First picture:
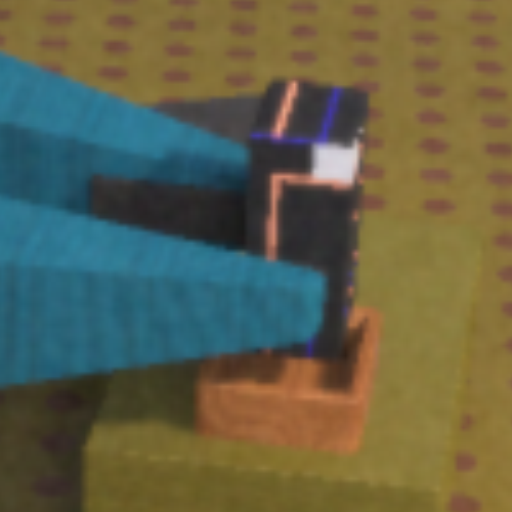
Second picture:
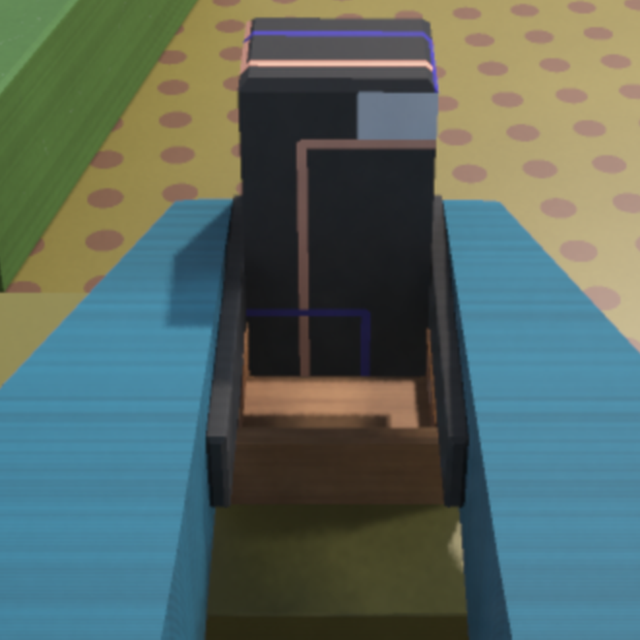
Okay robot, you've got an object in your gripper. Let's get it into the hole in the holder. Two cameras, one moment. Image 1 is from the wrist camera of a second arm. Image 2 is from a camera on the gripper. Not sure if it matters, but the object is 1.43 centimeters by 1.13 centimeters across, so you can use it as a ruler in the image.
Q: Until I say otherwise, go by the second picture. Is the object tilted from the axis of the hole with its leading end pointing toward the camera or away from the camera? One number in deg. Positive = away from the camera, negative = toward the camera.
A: 0
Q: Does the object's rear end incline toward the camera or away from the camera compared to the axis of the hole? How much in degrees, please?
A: 0°
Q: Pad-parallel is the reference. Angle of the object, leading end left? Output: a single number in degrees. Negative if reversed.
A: 0
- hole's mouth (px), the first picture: [291, 343]
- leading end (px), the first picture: [298, 329]
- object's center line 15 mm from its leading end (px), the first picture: [304, 212]
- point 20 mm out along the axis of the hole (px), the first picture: [299, 187]
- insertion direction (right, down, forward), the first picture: [-0.07, 0.82, 0.56]
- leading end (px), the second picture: [337, 339]
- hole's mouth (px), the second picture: [336, 363]
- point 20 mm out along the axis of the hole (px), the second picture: [337, 163]
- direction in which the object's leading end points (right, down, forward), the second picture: [-0.01, 0.85, 0.53]
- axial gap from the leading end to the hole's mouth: 2.0 mm
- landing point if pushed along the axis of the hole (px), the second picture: [337, 358]
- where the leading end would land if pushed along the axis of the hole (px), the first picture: [297, 344]
